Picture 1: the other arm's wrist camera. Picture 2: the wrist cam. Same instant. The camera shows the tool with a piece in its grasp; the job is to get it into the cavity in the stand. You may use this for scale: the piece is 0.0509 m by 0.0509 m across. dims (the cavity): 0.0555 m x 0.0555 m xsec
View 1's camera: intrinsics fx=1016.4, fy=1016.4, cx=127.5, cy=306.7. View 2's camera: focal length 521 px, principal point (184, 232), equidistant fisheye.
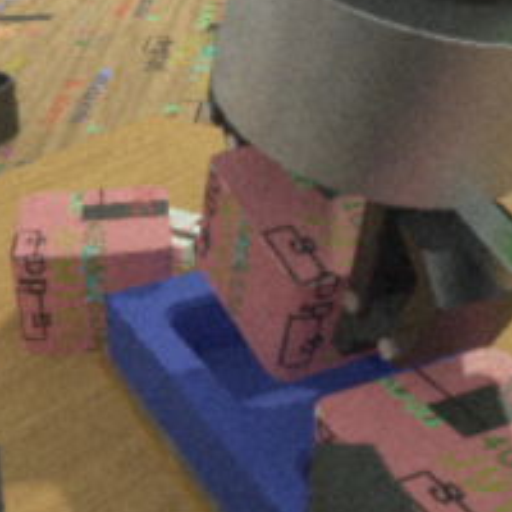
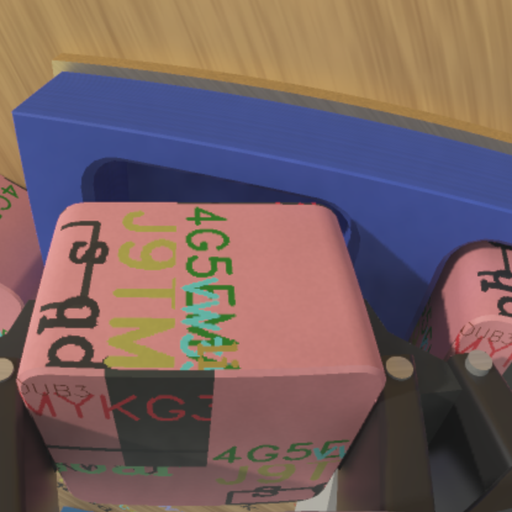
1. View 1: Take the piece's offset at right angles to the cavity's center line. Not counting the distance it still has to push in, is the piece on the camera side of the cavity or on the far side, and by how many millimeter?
On the far side, 3.0 mm.
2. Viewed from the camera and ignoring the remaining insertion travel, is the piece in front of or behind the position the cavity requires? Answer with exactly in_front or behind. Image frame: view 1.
behind
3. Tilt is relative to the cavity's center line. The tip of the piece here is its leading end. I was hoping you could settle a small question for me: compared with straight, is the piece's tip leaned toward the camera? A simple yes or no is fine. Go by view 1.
No
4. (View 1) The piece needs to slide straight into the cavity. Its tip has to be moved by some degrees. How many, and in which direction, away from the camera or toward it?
16 degrees, toward the camera.
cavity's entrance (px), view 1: (292, 330)
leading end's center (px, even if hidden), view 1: (312, 293)
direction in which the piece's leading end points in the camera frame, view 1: [-0.04, 0.68, 0.73]
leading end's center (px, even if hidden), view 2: (196, 298)
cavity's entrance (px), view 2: (208, 285)
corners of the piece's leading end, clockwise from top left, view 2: (58, 203), (337, 203), (296, 364), (92, 365)
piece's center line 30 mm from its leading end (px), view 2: (199, 430)
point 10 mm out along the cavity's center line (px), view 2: (195, 317)
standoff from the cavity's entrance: 10.1 mm
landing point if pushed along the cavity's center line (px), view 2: (210, 266)
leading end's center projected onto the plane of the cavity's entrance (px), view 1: (312, 324)
